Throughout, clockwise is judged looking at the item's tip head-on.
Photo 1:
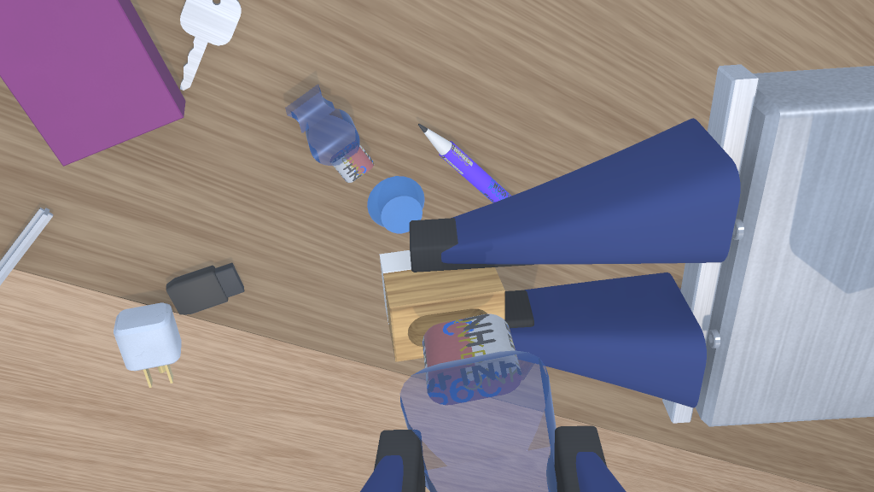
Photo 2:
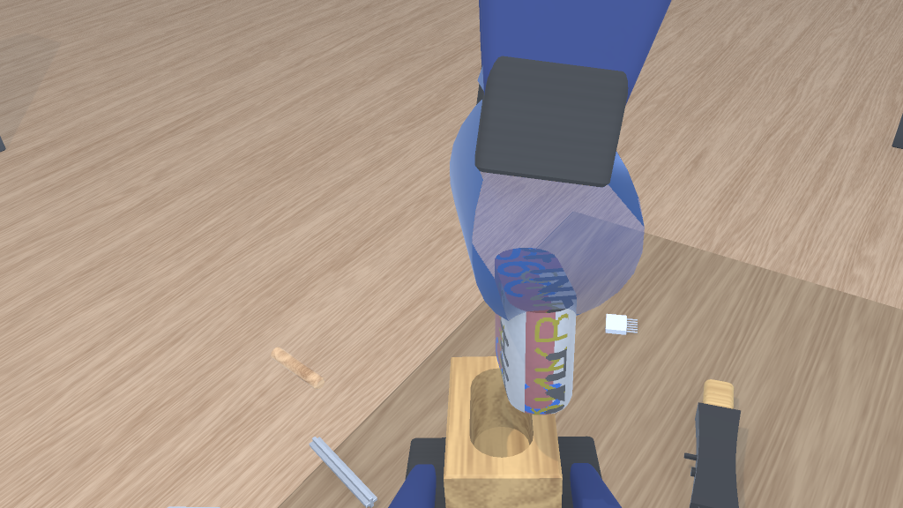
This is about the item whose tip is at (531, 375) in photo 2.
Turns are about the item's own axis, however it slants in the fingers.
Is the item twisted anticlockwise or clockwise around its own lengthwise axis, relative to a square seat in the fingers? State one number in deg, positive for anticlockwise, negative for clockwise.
-7.1
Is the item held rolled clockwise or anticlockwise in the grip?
Clockwise
